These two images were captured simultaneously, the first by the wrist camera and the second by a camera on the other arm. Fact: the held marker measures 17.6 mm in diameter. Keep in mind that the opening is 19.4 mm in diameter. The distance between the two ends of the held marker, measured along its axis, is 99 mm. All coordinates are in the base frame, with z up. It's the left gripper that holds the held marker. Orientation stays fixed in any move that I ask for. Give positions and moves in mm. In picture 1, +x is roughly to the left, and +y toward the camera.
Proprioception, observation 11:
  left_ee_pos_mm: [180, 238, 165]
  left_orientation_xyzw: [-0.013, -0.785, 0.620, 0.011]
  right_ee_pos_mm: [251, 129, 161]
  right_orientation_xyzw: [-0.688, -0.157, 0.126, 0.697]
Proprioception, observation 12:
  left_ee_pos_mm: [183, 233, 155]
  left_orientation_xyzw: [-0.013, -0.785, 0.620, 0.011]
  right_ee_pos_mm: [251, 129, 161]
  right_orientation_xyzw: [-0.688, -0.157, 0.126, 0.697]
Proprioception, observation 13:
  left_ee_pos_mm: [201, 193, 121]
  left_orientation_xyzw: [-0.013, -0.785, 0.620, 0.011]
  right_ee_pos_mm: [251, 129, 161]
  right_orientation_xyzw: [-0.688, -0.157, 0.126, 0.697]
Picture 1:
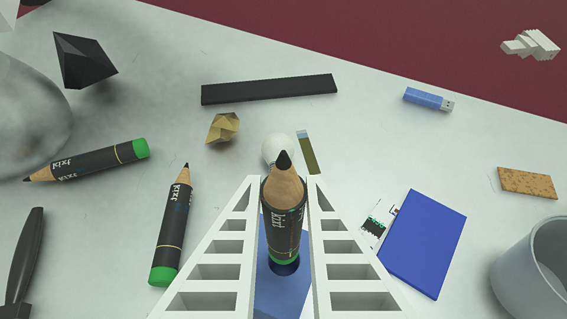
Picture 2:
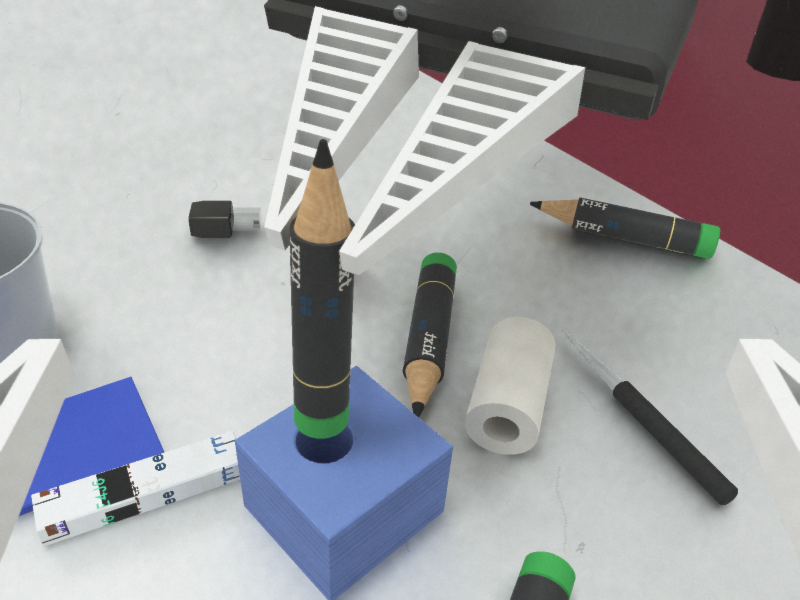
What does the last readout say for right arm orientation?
[-0.688, -0.157, 0.126, 0.697]
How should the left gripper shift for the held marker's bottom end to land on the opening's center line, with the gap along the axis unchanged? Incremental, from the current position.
[0, 2, 0]
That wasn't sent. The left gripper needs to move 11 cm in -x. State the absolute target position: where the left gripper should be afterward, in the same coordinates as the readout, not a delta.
[91, 193, 121]
